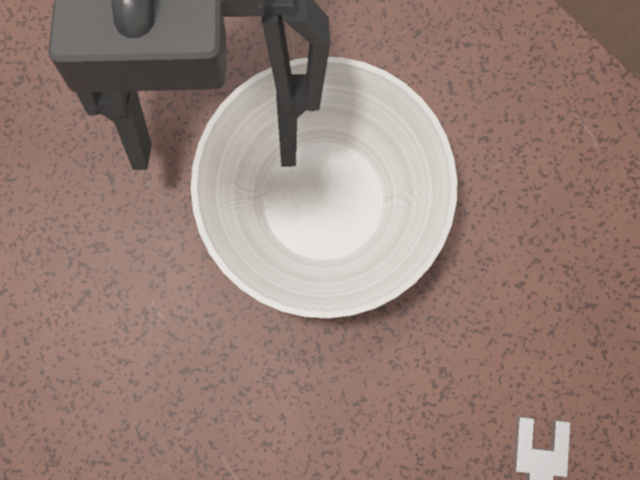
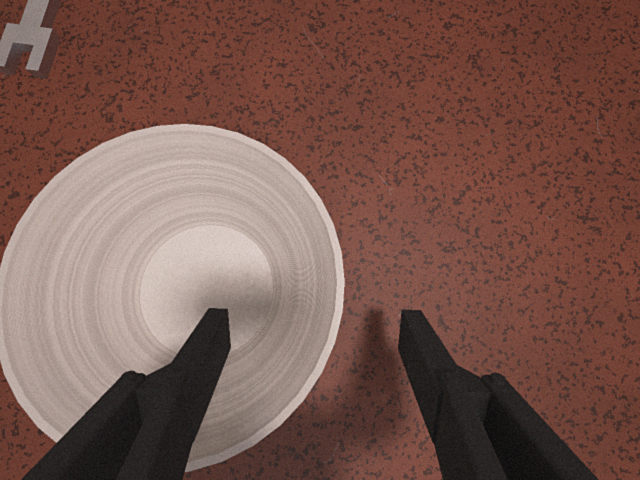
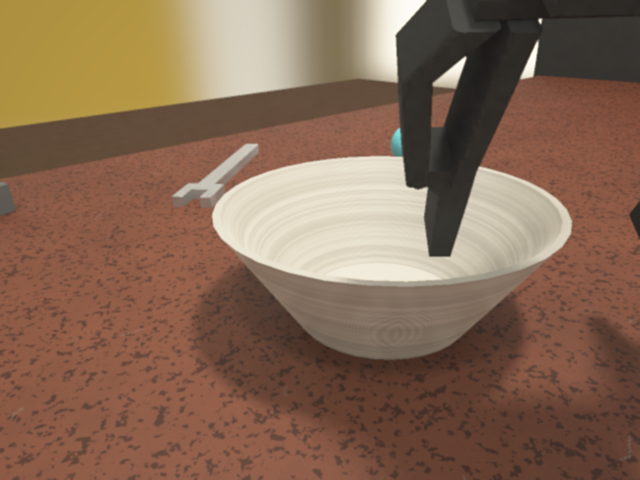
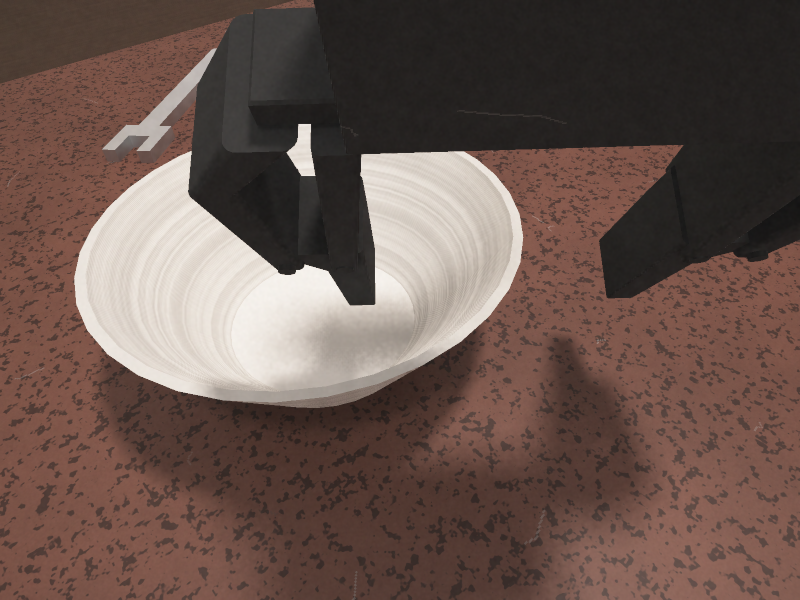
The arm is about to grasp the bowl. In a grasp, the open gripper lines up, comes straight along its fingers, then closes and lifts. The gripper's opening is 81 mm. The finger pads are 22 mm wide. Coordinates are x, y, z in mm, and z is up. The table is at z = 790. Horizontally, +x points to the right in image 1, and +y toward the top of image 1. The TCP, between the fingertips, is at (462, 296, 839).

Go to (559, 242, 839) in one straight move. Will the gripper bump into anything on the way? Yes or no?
Yes
